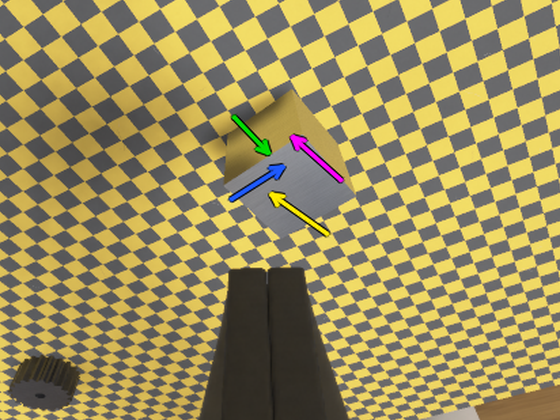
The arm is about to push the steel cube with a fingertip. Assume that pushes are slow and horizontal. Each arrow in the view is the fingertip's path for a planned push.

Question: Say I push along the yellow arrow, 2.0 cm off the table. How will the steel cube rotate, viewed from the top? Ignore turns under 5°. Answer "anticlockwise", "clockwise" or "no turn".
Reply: clockwise
